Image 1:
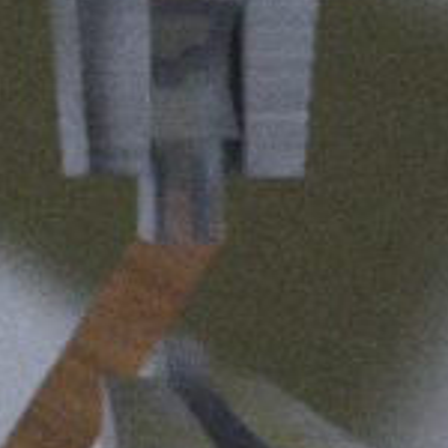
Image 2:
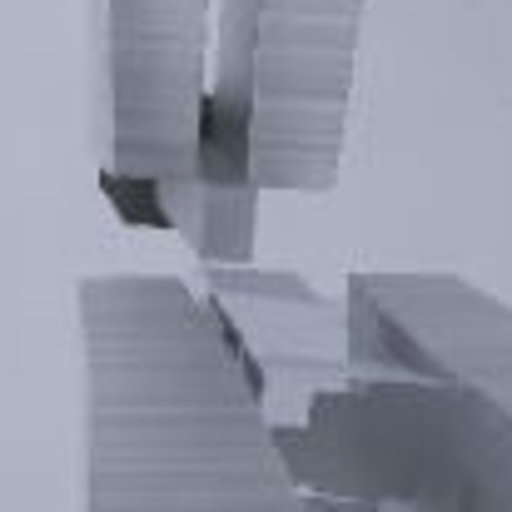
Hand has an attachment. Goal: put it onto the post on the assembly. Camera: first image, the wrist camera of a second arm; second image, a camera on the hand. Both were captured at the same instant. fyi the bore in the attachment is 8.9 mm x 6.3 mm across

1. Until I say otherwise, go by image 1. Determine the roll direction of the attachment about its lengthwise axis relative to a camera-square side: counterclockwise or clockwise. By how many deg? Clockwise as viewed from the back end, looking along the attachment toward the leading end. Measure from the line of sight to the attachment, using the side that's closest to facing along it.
13° counterclockwise

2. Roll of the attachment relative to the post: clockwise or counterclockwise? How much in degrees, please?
0°

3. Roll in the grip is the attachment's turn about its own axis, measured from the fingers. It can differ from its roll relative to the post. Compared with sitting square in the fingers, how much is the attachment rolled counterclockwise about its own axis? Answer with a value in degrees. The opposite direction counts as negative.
-5

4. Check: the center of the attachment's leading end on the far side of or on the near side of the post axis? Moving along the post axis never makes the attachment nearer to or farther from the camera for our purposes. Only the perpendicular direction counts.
Far side

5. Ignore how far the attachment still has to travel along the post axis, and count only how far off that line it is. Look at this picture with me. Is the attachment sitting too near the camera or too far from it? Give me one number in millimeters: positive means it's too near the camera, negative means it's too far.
-8 mm

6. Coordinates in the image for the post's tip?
(179, 341)

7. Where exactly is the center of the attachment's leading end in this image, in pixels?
(179, 240)

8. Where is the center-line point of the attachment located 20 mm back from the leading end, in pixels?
(179, 119)

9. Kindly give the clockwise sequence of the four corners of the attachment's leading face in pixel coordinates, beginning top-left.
(138, 236), (202, 237), (224, 243), (154, 243)

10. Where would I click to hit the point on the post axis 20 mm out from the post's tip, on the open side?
(179, 213)

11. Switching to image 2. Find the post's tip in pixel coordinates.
(228, 224)

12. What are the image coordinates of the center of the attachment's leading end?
(238, 336)

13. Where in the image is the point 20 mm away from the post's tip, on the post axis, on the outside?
(274, 274)

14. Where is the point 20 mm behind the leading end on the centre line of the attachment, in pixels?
(291, 408)

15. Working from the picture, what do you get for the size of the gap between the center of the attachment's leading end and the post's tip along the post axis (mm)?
15

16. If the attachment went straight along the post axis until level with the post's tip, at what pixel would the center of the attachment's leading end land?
(207, 292)

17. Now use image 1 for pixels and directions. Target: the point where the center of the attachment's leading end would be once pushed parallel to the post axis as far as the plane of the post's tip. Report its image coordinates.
(179, 332)

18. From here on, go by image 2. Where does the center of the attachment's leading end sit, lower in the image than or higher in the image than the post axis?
Lower

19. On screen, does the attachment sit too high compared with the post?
No
